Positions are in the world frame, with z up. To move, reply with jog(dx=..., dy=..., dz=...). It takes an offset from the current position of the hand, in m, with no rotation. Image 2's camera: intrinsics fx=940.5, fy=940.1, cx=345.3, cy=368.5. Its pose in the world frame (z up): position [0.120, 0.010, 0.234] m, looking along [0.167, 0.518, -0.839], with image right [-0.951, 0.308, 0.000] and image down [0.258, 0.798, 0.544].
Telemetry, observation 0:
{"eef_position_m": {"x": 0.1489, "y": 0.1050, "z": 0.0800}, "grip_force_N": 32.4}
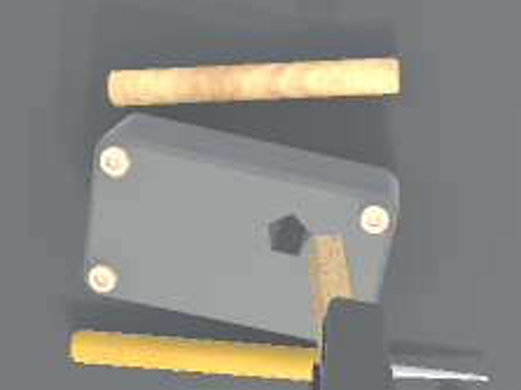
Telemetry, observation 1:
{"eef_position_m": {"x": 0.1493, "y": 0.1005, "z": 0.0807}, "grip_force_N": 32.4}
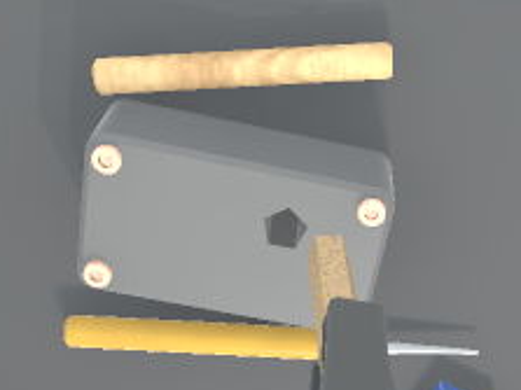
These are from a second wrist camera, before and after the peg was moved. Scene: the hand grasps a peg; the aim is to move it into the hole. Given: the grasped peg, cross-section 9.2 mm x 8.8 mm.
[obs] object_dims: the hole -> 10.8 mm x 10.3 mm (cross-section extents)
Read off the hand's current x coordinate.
0.1493 m
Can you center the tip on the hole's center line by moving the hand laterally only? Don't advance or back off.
jog(dx=0.0108, dy=-0.0014, dz=0.0000)
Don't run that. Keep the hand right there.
jog(dx=0.0000, dy=0.0000, dz=0.0000)
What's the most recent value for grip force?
32.4 N
